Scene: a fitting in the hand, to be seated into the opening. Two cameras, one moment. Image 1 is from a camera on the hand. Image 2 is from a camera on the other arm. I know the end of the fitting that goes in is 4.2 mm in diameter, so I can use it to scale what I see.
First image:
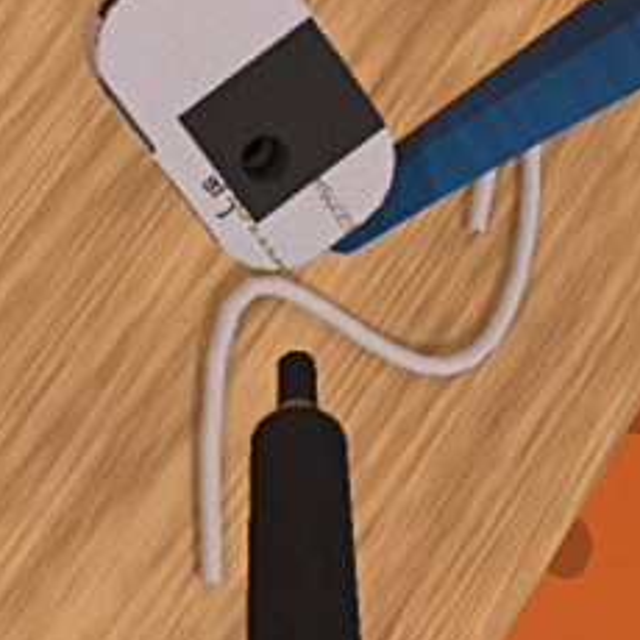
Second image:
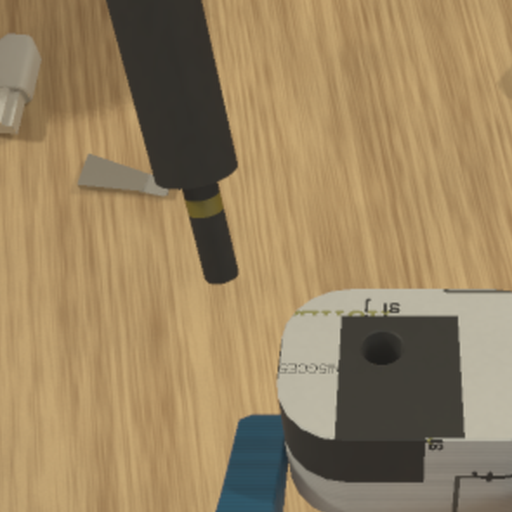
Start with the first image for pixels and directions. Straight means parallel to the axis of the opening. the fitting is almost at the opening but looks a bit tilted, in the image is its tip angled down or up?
its tip is angled up.

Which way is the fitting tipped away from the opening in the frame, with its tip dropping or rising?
rising

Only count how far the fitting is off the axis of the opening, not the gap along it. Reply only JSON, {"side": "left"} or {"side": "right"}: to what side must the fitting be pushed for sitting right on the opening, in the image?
{"side": "left"}

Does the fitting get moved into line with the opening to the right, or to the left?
left
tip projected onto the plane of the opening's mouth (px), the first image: [294, 363]
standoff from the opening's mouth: 0.8 mm
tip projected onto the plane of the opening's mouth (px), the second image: [223, 280]
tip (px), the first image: [296, 365]
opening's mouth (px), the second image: [382, 347]
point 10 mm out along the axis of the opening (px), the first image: [285, 178]

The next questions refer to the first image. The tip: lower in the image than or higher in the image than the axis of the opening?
lower

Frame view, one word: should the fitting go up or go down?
up
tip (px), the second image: [222, 276]
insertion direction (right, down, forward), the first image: [-0.22, -0.31, 0.92]
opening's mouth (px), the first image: [265, 160]

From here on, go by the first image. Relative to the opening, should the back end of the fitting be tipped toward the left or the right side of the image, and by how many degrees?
Toward the right side, 10.8 degrees

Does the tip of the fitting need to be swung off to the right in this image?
No.
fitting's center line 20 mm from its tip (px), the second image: [184, 121]
